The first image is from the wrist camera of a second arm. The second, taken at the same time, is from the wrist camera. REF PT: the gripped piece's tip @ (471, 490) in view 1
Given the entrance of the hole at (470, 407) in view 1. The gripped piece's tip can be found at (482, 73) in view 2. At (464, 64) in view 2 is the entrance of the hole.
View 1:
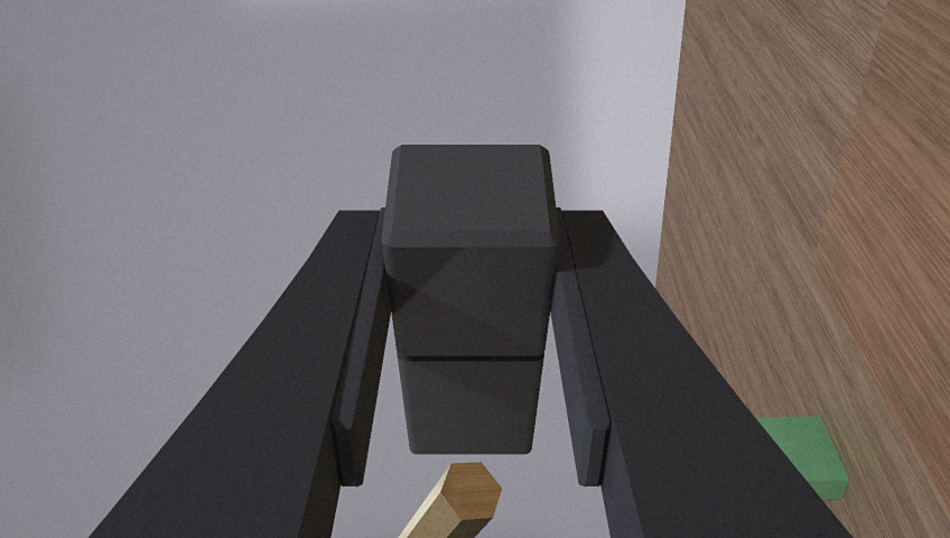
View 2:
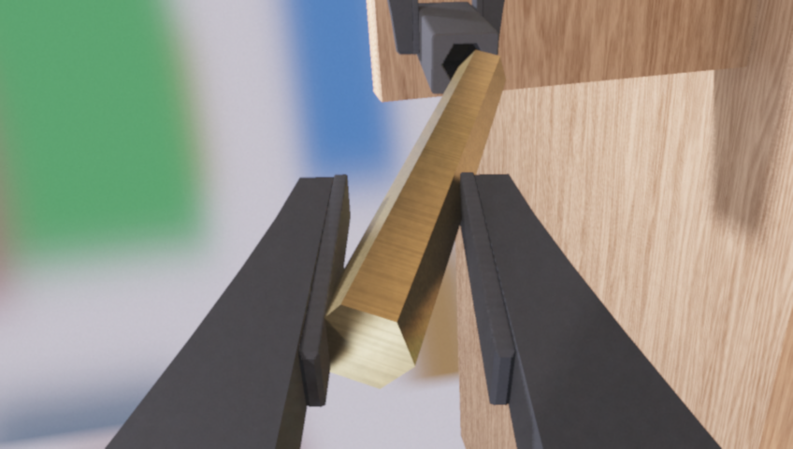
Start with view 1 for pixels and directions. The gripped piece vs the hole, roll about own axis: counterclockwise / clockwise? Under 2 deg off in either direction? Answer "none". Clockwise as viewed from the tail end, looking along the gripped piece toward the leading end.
clockwise
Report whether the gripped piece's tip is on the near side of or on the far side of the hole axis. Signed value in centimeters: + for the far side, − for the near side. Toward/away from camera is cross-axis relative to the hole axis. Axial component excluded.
-0.31
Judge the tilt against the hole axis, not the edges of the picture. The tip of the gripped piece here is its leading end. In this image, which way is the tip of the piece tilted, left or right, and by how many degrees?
Right, 19 degrees
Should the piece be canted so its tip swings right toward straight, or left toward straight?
Left
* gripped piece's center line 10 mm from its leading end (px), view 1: (451, 515)
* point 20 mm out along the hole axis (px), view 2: (482, 91)
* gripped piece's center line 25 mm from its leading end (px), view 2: (462, 119)
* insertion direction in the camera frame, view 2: [-0.07, -0.51, 0.86]
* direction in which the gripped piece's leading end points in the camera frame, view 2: [0.26, -0.51, 0.82]
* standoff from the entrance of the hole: 1.83 cm
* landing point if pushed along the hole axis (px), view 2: (466, 50)
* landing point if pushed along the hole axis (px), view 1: (471, 428)
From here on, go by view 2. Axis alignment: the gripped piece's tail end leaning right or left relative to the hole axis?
left
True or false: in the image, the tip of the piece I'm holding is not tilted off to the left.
True
